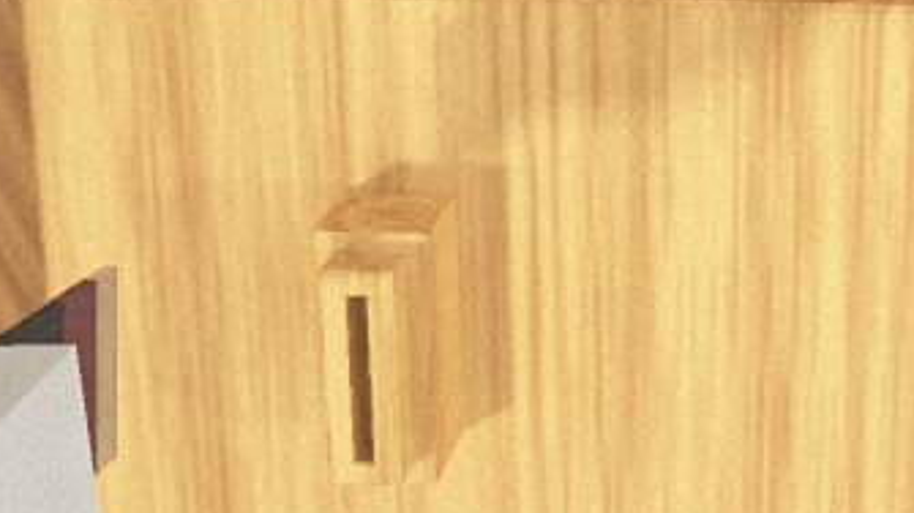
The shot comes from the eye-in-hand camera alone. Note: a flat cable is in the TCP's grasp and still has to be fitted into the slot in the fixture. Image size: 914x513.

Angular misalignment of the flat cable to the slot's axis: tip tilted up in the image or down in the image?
down
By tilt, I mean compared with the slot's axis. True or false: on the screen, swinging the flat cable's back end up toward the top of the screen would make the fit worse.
True
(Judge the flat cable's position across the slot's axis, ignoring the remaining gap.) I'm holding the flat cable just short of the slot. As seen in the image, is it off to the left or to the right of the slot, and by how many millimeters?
To the left, 12 mm
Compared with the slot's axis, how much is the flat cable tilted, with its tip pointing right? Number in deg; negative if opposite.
-2
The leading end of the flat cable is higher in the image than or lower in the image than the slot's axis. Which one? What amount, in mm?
higher, 11 mm
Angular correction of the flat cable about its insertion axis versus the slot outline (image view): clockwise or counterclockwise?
counterclockwise
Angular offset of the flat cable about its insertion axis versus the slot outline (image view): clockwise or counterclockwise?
clockwise
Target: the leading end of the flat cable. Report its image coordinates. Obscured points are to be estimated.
[110, 361]
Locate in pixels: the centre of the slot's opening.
[359, 381]
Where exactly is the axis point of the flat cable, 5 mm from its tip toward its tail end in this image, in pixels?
[84, 381]
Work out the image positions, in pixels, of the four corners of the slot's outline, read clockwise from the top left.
[344, 297], [365, 297], [373, 464], [352, 463]
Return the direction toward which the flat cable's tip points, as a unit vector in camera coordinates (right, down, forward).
[-0.04, -0.16, 0.99]
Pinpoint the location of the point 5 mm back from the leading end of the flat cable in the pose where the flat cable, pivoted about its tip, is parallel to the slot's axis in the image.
[83, 387]
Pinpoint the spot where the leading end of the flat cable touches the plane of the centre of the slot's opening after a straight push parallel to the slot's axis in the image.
[211, 264]
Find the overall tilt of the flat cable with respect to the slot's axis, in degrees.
6°
